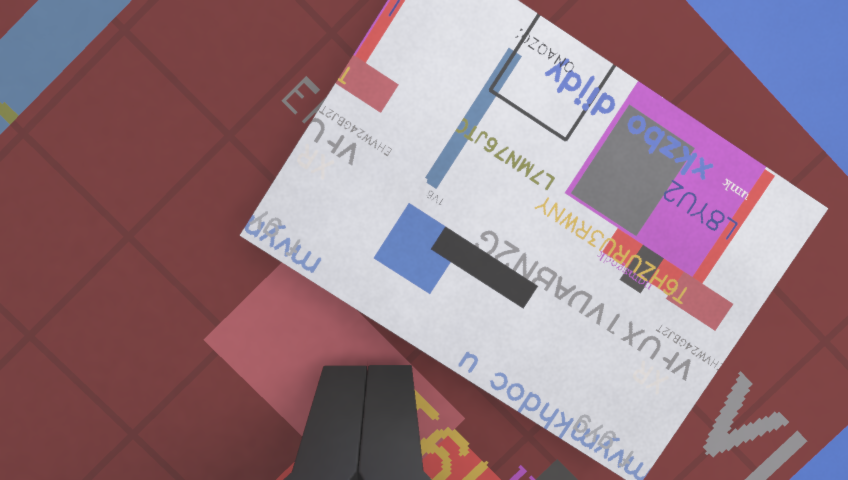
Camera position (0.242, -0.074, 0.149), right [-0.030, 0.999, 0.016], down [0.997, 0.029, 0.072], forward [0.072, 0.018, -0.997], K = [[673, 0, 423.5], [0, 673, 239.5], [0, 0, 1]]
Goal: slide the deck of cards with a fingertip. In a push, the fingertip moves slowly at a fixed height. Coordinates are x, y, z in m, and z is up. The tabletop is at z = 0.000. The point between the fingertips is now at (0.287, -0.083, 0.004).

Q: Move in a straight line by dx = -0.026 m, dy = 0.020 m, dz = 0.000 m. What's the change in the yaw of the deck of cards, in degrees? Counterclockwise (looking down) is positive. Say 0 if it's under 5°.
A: 0

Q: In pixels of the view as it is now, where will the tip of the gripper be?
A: (463, 281)
